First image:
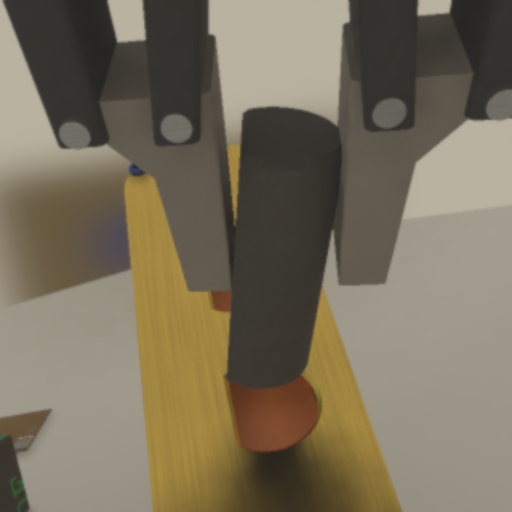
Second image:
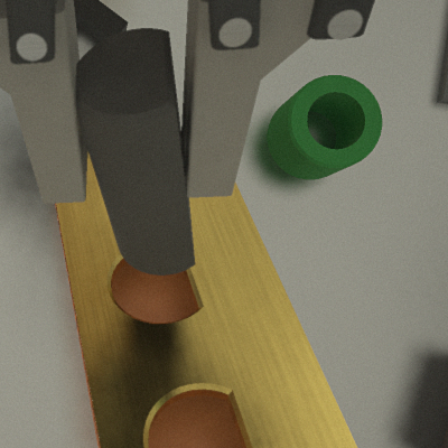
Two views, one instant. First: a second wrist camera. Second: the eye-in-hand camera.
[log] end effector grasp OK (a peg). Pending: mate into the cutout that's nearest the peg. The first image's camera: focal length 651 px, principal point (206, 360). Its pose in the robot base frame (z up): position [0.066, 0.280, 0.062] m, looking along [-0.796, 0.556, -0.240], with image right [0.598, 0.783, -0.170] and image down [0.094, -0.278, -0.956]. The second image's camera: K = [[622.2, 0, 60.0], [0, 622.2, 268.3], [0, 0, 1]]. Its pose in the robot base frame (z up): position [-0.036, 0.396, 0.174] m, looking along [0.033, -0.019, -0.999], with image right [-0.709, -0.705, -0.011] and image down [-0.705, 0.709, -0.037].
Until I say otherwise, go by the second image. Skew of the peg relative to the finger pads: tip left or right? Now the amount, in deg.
7° right

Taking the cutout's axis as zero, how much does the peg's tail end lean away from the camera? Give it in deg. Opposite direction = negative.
-8

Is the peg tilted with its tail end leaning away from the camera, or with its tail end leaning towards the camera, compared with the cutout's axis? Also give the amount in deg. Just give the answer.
8° towards

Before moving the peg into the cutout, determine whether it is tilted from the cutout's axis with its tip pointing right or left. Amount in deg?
7° right

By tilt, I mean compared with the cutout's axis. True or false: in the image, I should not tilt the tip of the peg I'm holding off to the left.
False

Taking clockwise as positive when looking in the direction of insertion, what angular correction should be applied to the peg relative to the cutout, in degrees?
-11°

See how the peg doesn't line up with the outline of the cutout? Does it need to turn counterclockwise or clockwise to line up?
counterclockwise

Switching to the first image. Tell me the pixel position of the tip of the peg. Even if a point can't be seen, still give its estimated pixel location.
(256, 354)

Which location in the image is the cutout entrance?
(265, 402)

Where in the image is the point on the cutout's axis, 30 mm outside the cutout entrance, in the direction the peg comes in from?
(259, 320)

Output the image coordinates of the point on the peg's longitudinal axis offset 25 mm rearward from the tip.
(266, 262)

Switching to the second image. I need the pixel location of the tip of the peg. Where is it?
(164, 236)

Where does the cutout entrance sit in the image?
(159, 280)

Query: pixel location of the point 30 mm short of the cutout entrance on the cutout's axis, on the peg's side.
(160, 198)

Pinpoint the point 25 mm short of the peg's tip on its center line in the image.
(152, 169)

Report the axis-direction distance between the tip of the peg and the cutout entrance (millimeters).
18.0

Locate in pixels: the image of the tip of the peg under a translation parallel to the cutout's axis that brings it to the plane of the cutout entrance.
(163, 281)

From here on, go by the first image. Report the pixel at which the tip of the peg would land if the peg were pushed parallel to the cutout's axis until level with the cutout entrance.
(260, 400)
